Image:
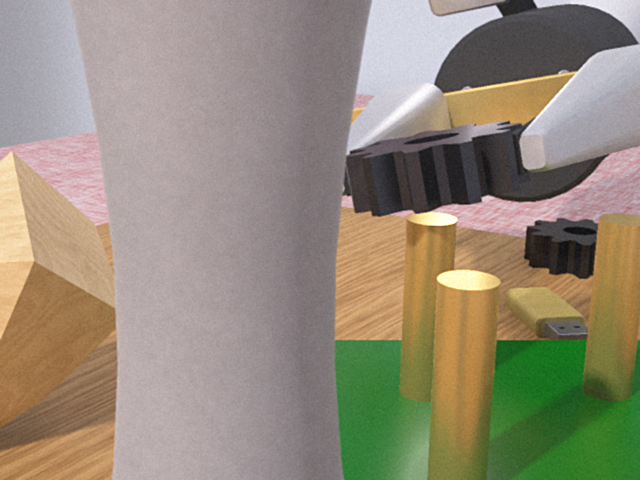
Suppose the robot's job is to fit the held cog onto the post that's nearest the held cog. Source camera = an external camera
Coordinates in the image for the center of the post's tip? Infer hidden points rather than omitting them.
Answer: (431, 218)
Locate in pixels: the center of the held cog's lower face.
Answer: (440, 194)
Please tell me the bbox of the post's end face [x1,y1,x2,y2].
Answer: [406, 212, 456, 225]
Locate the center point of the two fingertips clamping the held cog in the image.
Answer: (428, 166)
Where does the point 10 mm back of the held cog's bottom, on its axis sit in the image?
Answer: (434, 155)
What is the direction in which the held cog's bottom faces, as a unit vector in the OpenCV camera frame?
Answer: [0.19, 0.96, 0.18]
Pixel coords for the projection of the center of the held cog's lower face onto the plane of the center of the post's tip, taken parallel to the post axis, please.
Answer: (439, 219)
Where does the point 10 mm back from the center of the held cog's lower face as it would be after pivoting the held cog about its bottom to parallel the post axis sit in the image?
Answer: (442, 155)
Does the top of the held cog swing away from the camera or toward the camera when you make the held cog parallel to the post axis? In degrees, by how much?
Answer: Toward, 3°
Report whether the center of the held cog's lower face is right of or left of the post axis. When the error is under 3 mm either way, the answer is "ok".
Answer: ok
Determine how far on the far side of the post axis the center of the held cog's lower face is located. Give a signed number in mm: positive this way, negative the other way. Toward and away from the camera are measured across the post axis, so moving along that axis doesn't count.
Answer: -0.5
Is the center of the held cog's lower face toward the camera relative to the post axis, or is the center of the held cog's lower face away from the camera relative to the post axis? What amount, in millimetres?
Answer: Toward, 0.5 mm
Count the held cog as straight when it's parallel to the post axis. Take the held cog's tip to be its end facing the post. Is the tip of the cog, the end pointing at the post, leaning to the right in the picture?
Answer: Yes
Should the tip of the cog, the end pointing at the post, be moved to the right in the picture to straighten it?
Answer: No
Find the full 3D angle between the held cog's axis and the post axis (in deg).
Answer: 13°
